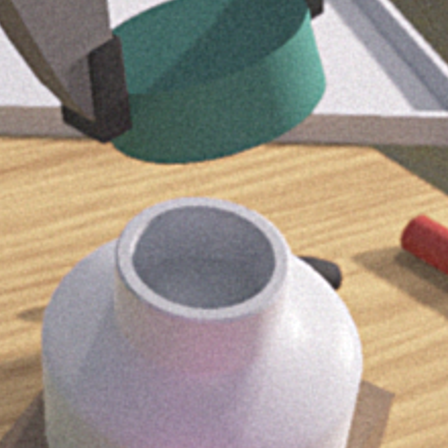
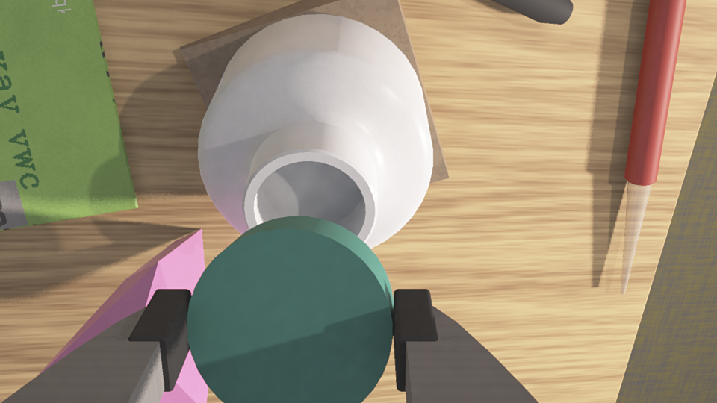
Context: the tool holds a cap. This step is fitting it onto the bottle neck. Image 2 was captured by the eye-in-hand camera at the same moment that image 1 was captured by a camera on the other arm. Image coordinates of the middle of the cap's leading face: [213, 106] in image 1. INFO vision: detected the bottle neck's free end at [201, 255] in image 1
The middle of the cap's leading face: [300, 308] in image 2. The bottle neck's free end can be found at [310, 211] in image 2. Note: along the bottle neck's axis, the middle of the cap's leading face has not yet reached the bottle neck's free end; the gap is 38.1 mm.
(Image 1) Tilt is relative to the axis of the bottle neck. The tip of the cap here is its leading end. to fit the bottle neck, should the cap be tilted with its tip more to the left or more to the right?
left
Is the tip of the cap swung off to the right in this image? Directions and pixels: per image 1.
Yes.
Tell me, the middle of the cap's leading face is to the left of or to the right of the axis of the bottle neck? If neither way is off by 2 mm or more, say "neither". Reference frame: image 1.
neither
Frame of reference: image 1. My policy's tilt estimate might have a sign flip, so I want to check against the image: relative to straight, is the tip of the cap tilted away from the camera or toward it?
The tip is tilted toward the camera.
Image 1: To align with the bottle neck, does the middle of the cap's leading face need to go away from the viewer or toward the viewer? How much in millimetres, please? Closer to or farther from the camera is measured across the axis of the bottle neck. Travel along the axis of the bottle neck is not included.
0.3 mm toward
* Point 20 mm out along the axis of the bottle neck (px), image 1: [207, 181]
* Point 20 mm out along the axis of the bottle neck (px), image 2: [304, 257]
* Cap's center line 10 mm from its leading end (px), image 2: [292, 323]
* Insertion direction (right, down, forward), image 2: [0.00, -0.50, 0.87]
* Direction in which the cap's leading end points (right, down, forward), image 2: [0.05, -0.15, 0.99]
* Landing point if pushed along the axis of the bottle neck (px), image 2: [311, 210]
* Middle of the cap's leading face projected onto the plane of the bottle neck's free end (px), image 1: [202, 254]
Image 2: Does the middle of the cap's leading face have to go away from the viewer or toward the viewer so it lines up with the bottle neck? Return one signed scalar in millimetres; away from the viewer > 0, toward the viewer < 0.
+0.2
